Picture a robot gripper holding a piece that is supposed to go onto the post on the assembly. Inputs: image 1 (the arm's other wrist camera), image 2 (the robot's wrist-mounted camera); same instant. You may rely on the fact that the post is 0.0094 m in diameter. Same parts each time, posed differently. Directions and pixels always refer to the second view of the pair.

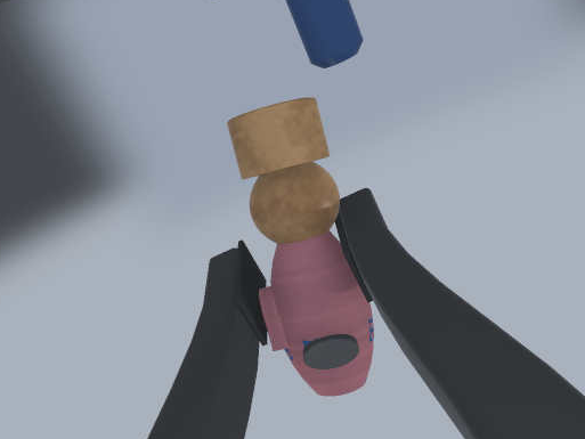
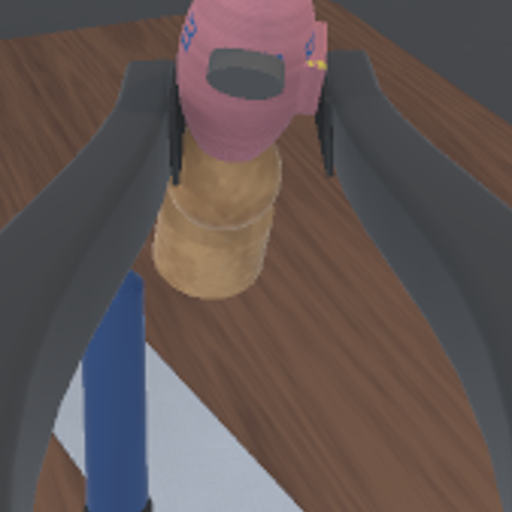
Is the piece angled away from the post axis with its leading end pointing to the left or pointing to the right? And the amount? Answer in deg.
7 degrees left
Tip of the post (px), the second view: [111, 276]

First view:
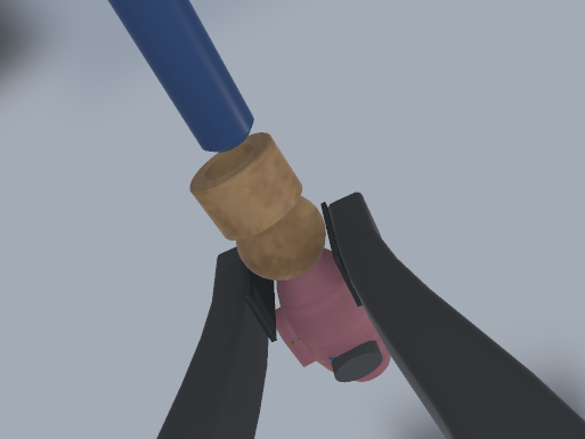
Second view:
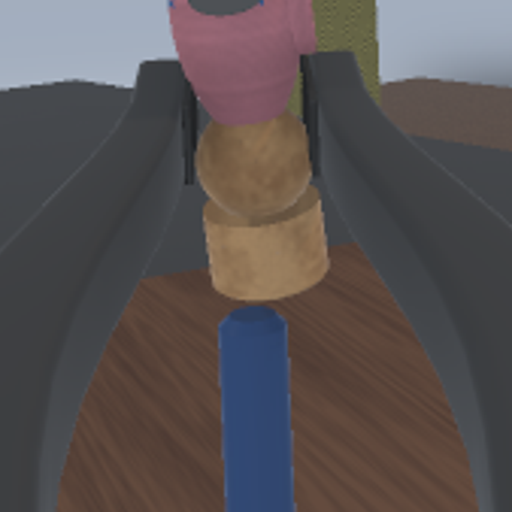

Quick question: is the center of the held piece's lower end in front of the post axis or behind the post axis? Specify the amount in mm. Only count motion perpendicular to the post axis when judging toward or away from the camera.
3 mm behind

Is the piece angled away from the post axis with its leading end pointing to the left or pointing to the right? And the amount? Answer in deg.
5 degrees right
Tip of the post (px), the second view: [252, 313]

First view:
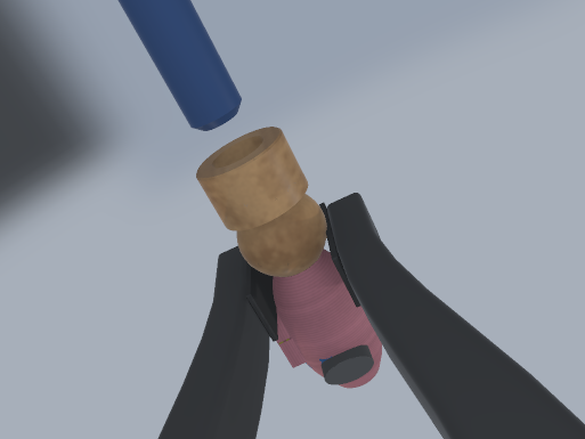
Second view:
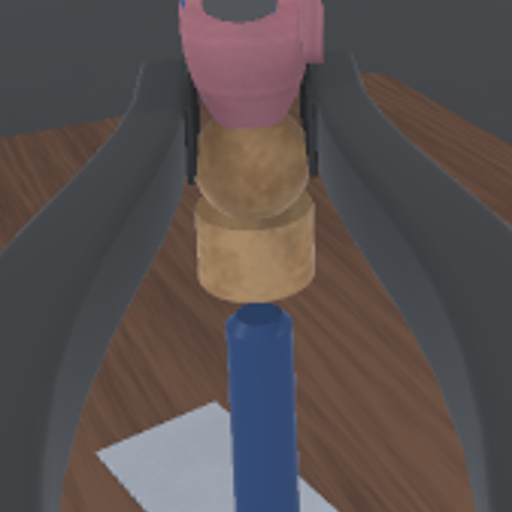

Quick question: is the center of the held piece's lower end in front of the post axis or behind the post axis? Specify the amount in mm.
0 mm

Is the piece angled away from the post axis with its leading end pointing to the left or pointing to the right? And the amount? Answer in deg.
0 degrees
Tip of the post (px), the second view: [258, 313]

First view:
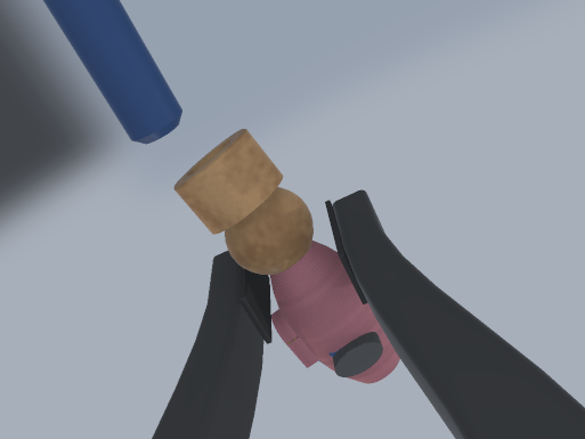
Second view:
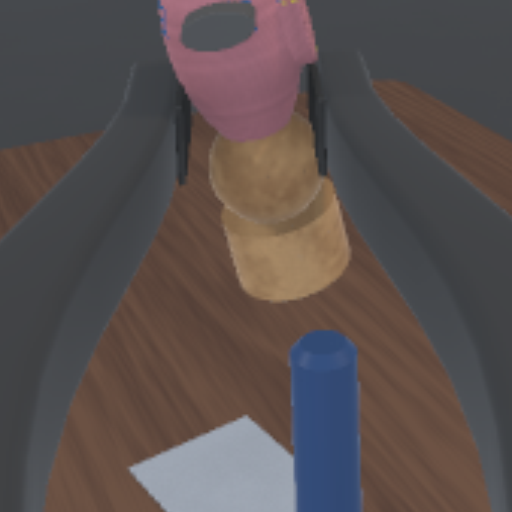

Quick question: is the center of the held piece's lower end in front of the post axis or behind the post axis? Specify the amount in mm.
6 mm behind

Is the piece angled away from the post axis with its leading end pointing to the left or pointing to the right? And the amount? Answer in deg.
11 degrees right
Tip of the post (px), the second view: [323, 341]

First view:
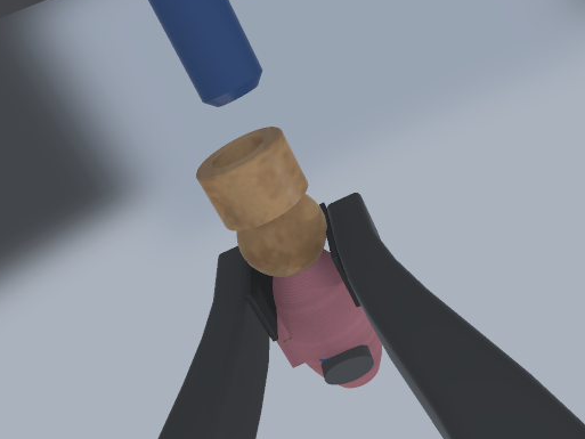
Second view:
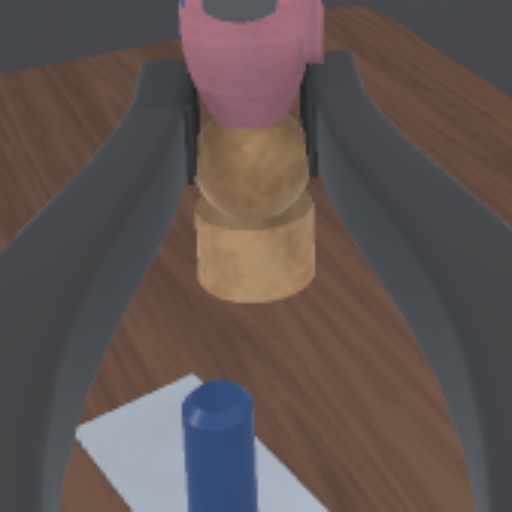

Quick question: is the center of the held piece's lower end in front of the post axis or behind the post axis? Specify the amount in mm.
13 mm behind

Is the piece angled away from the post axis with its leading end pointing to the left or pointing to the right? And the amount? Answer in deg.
0 degrees
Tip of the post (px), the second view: [216, 395]

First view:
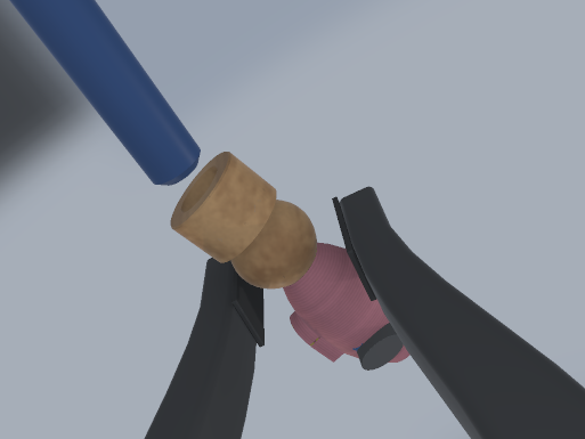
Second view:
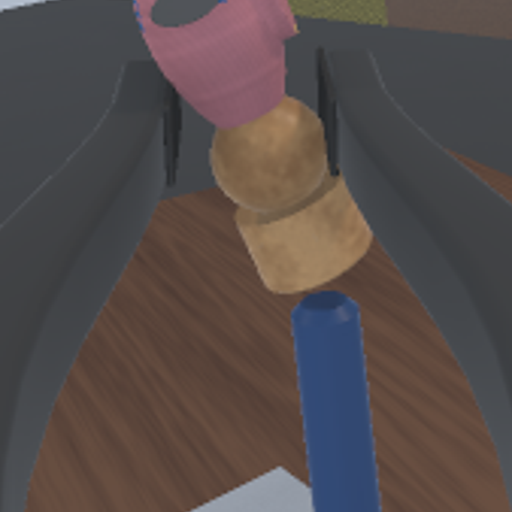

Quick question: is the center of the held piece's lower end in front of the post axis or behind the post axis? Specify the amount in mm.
2 mm behind

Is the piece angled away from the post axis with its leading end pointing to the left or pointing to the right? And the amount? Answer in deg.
17 degrees right
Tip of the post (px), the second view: [323, 300]
